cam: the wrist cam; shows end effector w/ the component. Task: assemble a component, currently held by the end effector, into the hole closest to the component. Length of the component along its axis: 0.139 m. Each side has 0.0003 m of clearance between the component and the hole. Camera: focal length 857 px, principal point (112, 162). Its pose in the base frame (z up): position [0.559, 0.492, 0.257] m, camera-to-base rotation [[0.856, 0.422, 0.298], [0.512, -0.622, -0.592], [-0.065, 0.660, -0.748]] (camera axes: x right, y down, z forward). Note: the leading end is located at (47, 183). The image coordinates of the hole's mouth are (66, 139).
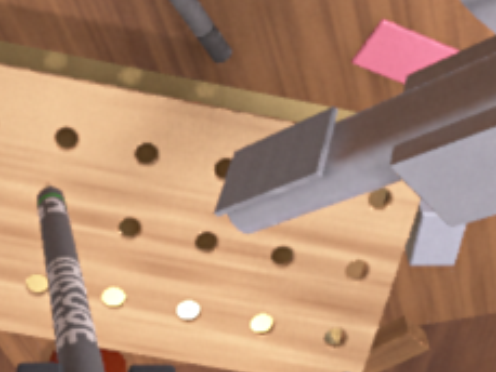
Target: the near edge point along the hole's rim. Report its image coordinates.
(67, 127)

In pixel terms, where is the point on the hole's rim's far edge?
(64, 150)

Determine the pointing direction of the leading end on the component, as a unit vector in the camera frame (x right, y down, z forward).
[-0.13, -0.30, 0.94]

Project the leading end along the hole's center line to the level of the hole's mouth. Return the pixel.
(54, 137)

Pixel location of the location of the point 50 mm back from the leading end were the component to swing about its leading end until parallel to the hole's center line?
(36, 255)

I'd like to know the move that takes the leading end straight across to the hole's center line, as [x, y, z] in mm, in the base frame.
[3.5, 1.5, -0.1]

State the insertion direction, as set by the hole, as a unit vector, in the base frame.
[0.14, -0.38, -0.91]

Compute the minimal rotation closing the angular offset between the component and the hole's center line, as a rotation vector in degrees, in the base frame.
[3, -5, 3]

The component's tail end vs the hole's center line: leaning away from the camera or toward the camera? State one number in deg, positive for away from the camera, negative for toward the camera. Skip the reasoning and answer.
-1.1

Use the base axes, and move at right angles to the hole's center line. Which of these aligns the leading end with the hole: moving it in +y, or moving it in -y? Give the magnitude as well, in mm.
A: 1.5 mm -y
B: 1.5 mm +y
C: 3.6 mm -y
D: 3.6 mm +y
B

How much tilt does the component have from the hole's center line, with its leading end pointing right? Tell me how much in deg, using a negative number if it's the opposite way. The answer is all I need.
-6.3

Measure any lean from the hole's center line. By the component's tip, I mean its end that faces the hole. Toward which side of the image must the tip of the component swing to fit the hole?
Right
